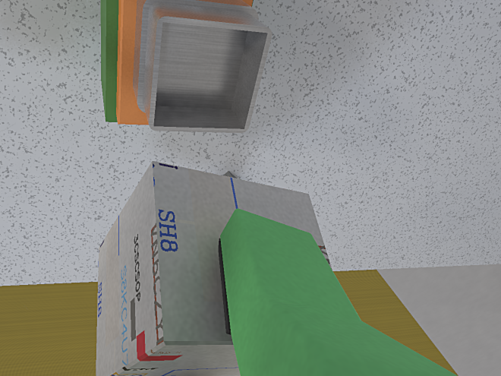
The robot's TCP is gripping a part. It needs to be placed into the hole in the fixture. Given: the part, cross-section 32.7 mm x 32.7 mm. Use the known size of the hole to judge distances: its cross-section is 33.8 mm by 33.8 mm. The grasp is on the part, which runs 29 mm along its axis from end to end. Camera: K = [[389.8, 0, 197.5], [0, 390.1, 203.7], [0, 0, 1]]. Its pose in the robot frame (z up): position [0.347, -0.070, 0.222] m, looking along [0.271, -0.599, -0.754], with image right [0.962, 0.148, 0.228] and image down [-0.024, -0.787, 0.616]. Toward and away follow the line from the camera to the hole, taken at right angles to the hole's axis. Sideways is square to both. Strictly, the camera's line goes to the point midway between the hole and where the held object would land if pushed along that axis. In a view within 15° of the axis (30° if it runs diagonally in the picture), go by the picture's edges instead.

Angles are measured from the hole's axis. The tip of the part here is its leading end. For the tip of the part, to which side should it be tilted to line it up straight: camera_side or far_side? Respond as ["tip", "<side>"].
["tip", "far_side"]
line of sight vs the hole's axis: 26°

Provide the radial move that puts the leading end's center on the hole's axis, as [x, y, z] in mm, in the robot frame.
[17.5, 6.6, 0.0]
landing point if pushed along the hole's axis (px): (154, 97)
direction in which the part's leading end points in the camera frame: [-0.11, -0.85, 0.52]

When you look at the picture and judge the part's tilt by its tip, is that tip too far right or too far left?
The tip is too far right.

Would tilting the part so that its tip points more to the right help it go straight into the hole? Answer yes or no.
no
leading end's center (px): (197, 220)
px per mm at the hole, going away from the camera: 2.8

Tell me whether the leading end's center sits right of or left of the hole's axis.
left

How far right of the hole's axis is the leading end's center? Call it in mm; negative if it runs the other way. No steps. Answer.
-18.3

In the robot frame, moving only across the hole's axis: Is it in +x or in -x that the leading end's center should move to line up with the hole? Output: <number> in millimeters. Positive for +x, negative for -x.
17.5

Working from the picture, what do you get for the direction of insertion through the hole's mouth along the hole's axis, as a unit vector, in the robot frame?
[0.00, 0.00, -1.00]

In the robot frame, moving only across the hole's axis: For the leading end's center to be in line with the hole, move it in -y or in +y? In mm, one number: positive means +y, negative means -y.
6.6
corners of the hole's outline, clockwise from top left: (162, 22), (267, 32), (244, 129), (153, 126)

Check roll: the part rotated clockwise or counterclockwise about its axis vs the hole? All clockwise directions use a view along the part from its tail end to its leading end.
clockwise

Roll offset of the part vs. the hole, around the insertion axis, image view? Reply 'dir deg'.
cw 15
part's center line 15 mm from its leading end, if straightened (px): (216, 274)

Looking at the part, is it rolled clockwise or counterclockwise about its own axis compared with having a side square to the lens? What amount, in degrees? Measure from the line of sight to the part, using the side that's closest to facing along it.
clockwise, 30°
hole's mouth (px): (208, 81)
